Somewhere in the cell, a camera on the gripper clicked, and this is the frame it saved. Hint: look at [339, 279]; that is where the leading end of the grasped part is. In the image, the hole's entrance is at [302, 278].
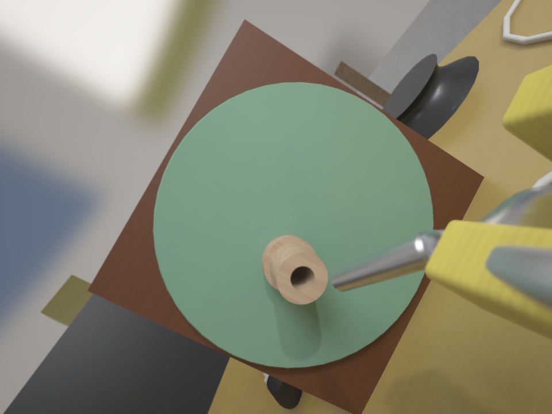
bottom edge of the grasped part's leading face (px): [342, 289]
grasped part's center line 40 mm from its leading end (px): [514, 219]
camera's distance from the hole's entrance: 8.5 cm
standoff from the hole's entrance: 12.9 mm
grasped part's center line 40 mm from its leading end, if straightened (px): [475, 382]
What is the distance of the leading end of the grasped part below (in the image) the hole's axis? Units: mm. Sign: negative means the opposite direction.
-3.1
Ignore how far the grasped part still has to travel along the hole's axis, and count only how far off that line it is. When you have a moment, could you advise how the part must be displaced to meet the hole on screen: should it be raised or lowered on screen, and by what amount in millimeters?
Lowered, 3.1 mm
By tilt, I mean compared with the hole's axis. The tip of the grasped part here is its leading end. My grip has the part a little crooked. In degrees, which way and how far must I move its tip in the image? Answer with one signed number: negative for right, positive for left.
-15°
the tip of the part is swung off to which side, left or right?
left
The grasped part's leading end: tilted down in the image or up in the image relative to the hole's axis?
down
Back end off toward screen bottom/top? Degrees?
Toward screen top, 25°
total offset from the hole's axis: 6.9 mm
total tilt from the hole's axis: 30 degrees
